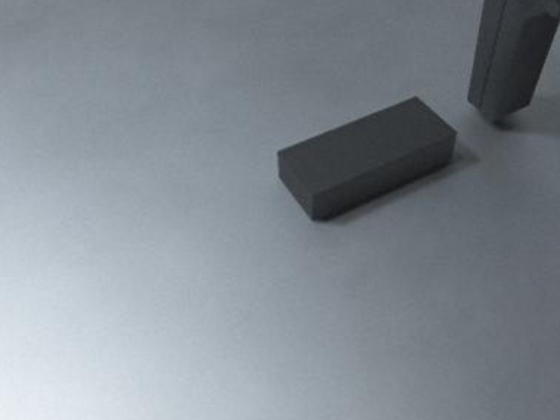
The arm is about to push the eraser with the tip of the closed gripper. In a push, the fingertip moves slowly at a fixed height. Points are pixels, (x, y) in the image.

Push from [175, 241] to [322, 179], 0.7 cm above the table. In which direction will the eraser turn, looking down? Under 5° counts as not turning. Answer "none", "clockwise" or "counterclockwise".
none
